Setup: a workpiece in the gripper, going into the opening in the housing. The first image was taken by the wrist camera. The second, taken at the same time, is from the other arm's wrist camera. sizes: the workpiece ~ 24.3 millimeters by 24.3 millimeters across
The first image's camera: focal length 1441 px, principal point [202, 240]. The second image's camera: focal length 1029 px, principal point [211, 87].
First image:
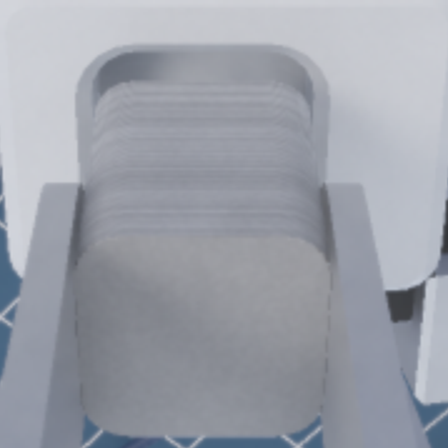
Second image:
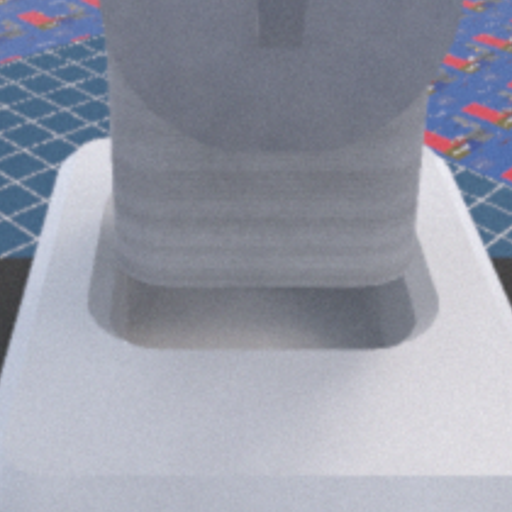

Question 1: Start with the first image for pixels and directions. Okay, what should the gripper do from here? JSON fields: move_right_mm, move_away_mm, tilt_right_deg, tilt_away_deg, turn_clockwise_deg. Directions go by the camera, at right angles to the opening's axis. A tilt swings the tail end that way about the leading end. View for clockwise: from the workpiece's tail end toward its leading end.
{"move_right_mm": 0.0, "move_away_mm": 0.0, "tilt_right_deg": 0, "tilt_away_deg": 0, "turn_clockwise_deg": 0}

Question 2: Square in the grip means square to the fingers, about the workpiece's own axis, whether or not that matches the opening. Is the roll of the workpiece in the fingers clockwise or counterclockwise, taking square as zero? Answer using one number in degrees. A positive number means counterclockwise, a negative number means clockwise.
0
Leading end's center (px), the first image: [202, 175]
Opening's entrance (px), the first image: [202, 157]
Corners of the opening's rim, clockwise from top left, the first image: [88, 58], [316, 58], [307, 248], [97, 248]
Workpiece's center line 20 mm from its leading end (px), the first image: [202, 274]
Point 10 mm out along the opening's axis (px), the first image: [202, 202]
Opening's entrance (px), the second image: [258, 247]
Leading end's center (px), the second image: [259, 207]
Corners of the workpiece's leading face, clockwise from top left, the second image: [132, 145], [376, 145], [422, 287], [110, 287]
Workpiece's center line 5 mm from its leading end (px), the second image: [260, 157]
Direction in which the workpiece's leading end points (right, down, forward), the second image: [0.00, 0.92, 0.40]
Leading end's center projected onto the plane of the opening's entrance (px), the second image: [258, 247]
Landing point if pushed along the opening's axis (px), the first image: [202, 157]
